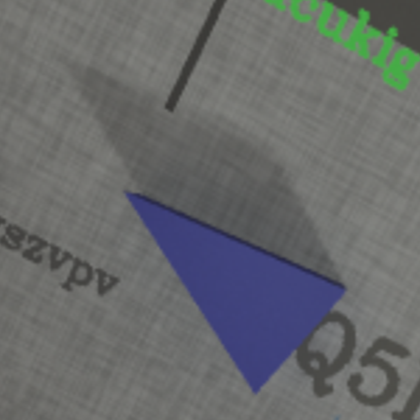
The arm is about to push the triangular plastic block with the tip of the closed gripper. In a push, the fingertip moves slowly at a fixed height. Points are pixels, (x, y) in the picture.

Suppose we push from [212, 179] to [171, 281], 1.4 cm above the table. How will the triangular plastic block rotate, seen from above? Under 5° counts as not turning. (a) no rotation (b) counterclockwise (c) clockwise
b
